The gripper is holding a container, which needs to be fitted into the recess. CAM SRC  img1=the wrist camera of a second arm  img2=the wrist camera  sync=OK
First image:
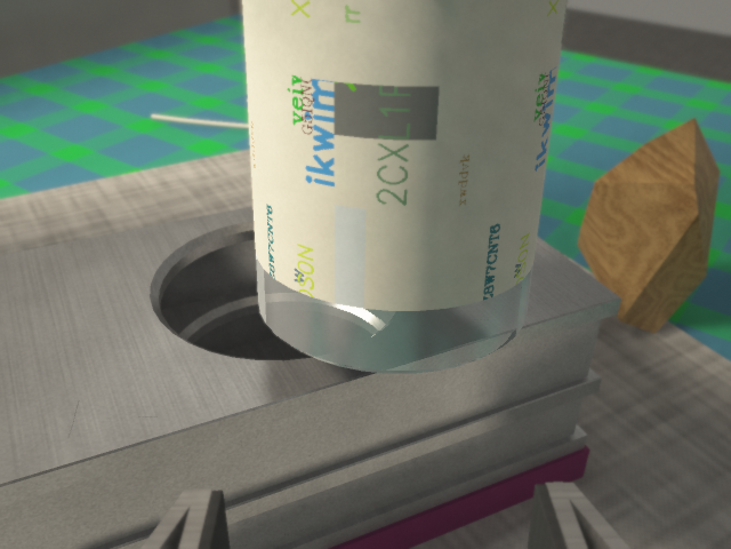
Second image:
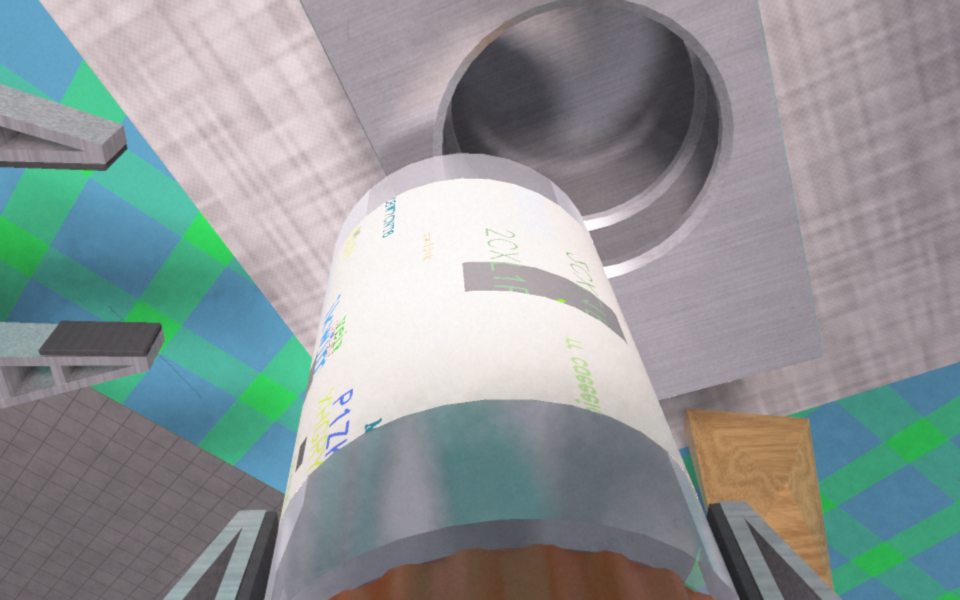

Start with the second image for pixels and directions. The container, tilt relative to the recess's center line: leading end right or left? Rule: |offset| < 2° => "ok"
Left
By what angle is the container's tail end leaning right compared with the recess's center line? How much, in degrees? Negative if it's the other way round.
6
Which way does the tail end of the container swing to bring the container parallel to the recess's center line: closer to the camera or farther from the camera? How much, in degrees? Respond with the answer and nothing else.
0°
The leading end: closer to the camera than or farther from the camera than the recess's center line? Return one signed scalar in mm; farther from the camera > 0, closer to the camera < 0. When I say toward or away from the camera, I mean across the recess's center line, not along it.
25.0
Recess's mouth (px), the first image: [281, 279]
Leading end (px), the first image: [391, 304]
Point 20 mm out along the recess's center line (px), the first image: [279, 213]
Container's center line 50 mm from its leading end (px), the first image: [399, 90]
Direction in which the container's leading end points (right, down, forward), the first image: [-0.02, 0.89, 0.45]
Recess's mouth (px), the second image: [581, 154]
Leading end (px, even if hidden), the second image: [464, 272]
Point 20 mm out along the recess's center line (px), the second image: [588, 191]
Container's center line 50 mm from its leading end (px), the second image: [477, 411]
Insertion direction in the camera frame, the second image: [0.04, -0.54, 0.84]
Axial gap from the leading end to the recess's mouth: 9.7 mm
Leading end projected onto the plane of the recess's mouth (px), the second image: [466, 252]
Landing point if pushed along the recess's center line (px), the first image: [390, 337]
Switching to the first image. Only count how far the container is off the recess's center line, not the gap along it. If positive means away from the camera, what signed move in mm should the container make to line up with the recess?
+25.6 mm
